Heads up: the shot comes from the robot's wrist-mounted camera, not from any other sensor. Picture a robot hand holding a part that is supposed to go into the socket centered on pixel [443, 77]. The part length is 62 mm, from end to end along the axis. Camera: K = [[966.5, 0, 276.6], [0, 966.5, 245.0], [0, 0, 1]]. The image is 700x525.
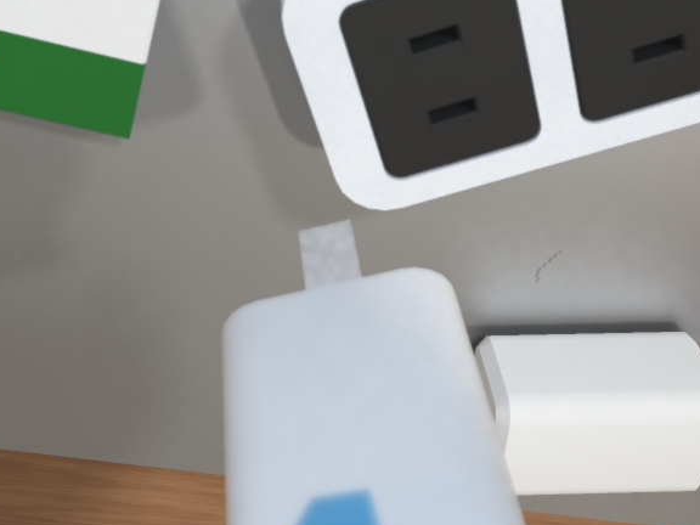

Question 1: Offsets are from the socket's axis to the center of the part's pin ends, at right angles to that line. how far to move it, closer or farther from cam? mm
closer, 1.6 mm

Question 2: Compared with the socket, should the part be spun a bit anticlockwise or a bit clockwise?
anticlockwise

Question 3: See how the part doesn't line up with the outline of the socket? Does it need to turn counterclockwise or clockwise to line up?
counterclockwise

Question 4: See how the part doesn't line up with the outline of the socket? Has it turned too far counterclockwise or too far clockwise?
clockwise

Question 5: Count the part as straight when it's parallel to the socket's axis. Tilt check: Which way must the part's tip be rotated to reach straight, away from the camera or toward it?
The tip must be rotated 4° away from the camera.

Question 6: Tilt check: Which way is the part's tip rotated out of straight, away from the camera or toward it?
The tip is rotated 4° toward the camera.

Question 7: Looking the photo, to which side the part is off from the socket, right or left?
Left

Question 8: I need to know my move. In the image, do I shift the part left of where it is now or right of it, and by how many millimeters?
Right of it, 20.6 mm

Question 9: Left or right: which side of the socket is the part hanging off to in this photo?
left
